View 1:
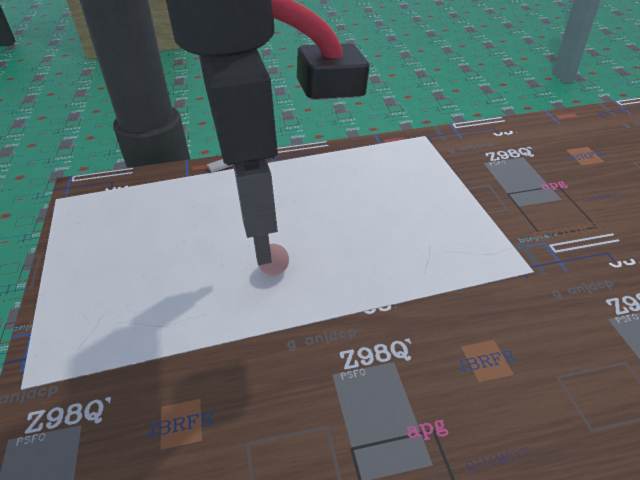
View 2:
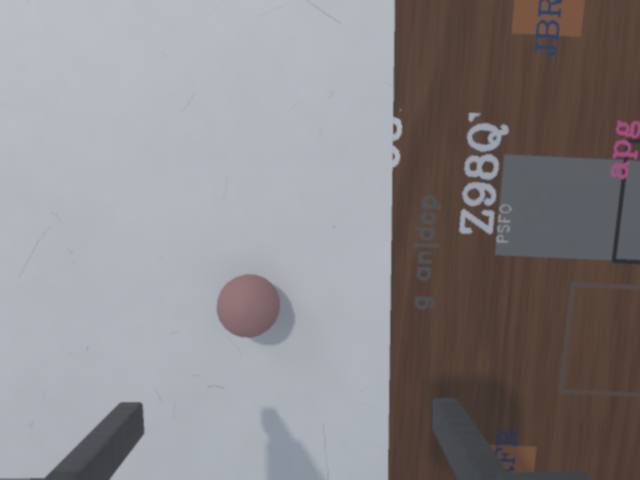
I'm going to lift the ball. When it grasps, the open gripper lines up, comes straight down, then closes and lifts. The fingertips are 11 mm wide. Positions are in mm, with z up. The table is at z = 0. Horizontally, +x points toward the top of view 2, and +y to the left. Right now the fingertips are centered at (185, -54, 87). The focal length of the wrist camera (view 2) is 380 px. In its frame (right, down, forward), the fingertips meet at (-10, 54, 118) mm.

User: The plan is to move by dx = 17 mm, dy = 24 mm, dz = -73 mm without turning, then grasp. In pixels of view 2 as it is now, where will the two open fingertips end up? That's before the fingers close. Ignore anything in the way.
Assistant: (162, 303) and (341, 301)

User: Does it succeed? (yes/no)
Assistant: yes

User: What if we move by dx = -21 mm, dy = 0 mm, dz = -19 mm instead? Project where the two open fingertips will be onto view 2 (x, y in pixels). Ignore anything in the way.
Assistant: (172, 441) and (414, 438)

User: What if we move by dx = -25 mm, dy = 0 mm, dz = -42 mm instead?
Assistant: (192, 416) and (400, 413)

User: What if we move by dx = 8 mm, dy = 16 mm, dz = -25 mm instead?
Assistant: (133, 358) and (370, 355)

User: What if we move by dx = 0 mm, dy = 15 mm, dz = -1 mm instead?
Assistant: (99, 415) and (384, 412)

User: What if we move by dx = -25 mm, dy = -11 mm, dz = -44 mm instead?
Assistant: (220, 413) and (425, 411)
